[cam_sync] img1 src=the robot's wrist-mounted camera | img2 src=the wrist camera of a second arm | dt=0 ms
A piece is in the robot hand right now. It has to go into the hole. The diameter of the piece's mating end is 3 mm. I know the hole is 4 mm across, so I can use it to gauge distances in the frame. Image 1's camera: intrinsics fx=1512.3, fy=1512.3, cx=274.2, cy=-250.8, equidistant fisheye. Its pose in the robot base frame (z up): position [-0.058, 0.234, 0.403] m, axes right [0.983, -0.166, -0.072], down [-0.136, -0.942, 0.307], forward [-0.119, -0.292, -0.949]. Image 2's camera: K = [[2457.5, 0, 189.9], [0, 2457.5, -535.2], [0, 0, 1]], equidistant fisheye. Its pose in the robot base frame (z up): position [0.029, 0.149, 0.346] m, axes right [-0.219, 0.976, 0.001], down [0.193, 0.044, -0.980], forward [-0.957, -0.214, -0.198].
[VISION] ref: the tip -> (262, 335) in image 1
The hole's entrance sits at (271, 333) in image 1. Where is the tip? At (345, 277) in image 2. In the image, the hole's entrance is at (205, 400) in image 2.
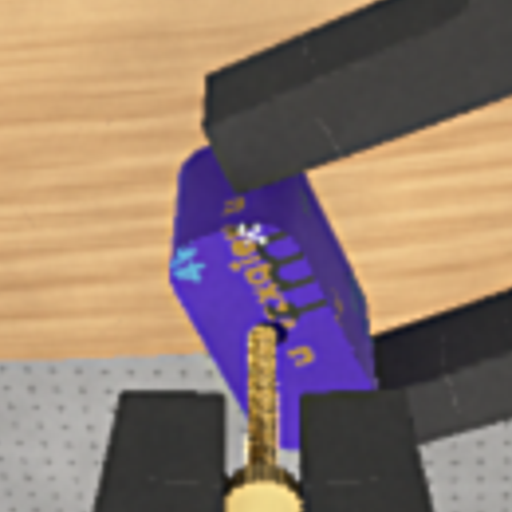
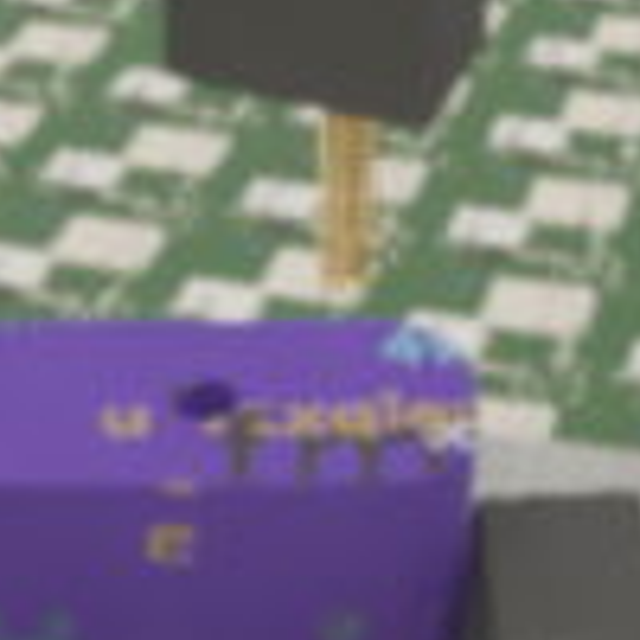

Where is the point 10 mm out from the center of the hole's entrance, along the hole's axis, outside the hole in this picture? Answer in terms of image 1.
(271, 388)
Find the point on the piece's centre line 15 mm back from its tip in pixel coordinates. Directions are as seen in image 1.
(262, 427)
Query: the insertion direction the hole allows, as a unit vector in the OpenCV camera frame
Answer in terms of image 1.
[-0.01, -0.28, 0.96]
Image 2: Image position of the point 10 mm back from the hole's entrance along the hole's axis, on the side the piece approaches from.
(206, 258)
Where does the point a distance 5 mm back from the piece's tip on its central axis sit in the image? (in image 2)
(347, 201)
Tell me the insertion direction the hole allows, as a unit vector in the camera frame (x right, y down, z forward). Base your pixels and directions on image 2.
[0.00, 0.96, 0.28]
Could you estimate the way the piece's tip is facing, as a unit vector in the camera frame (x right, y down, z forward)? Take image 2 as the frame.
[0.00, 0.96, 0.28]
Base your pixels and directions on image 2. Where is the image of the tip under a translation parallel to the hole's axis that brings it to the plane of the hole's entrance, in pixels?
(339, 420)
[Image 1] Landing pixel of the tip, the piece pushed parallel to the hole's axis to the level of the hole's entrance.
(262, 280)
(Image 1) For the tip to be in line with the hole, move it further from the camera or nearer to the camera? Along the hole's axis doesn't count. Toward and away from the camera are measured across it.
further
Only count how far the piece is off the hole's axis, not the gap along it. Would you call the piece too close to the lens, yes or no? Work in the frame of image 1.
Yes
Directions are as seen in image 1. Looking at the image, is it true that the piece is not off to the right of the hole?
Yes
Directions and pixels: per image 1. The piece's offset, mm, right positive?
-1 mm
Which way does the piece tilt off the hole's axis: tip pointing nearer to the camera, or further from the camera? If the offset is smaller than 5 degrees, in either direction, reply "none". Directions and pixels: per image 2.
none
